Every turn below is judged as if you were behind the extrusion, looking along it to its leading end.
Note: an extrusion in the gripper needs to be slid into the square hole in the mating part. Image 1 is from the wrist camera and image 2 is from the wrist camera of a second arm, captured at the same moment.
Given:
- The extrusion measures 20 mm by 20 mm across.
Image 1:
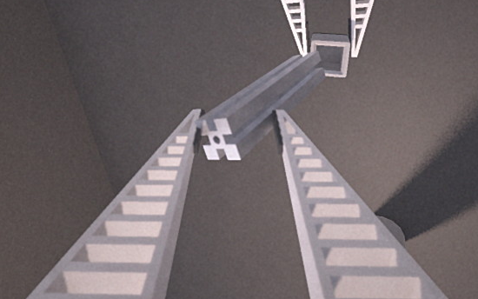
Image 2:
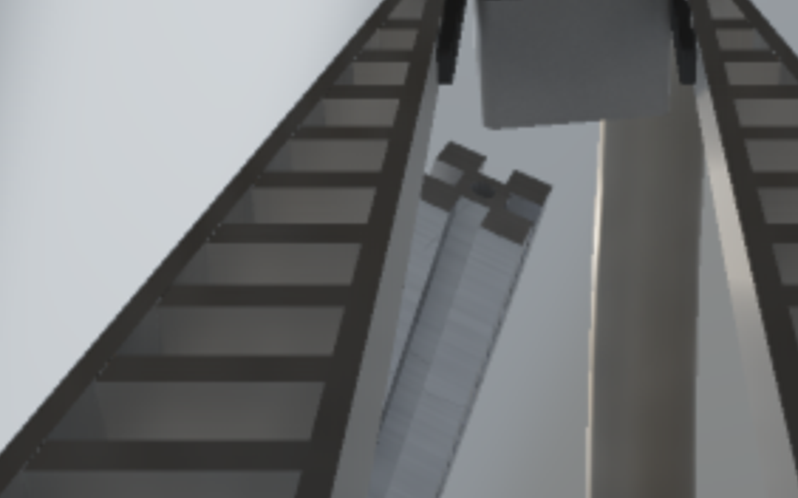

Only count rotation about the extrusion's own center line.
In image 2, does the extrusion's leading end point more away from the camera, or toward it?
toward

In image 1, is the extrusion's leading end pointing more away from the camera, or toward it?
away

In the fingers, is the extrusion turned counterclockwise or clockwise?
counterclockwise

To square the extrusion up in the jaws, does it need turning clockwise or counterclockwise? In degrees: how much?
22 deg clockwise
